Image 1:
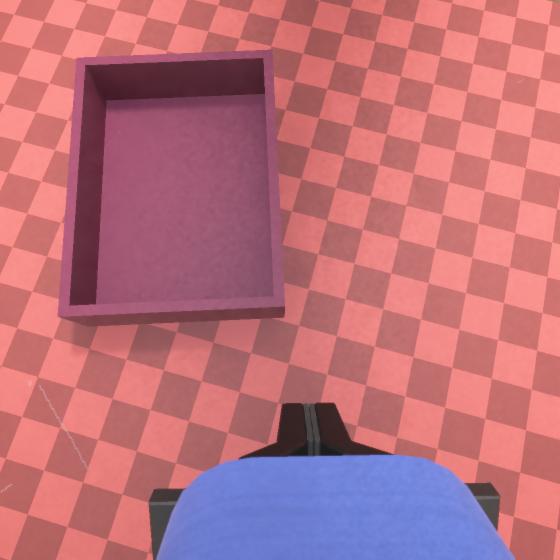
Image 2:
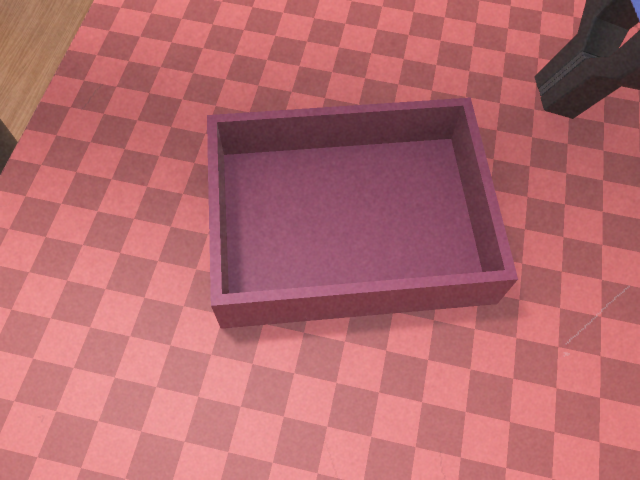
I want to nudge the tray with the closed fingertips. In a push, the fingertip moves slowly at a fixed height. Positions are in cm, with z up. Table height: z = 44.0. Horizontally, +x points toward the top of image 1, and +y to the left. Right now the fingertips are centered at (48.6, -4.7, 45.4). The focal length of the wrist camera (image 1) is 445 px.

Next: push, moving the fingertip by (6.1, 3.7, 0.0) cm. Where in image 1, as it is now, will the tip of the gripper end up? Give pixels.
(214, 267)

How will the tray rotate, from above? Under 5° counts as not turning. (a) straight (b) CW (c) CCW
a
